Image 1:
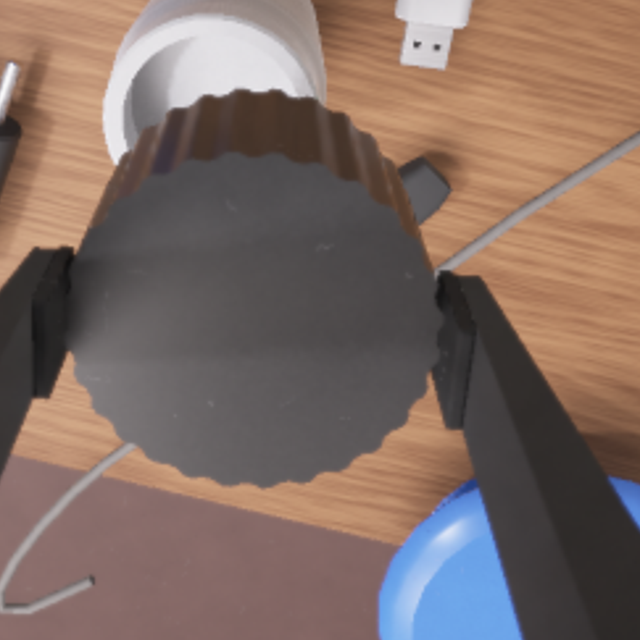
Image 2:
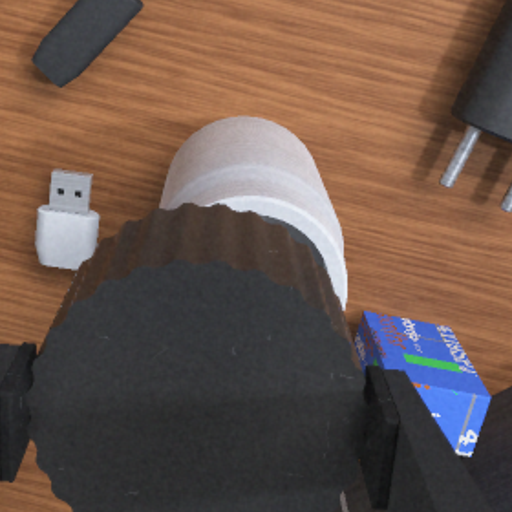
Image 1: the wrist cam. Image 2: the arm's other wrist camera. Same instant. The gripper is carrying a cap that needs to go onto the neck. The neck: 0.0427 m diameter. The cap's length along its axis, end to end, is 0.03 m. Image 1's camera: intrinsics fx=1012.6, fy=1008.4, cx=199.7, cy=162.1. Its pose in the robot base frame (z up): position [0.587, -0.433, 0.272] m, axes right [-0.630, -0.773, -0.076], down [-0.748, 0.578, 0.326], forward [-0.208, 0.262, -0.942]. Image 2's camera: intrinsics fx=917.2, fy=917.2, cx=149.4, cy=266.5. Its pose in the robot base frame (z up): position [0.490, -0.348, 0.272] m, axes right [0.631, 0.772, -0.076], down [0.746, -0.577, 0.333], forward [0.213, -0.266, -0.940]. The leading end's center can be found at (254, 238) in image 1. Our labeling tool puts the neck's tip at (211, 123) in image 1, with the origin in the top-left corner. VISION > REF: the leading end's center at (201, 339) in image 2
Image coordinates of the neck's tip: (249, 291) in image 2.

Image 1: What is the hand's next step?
Move the cap 10.3 mm left and 5.2 mm toward the camera. Then slide it straight on.
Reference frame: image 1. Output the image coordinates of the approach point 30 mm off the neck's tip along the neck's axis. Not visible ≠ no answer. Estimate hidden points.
(199, 175)
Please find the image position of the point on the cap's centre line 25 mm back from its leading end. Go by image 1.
(250, 313)
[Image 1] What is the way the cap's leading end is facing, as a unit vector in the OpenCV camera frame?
[0.07, -0.33, 0.94]
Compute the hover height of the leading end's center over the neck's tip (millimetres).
41.0 mm
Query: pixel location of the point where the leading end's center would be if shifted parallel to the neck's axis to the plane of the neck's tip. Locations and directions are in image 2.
(205, 262)
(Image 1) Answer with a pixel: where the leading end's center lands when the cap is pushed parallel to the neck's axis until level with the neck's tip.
(259, 155)
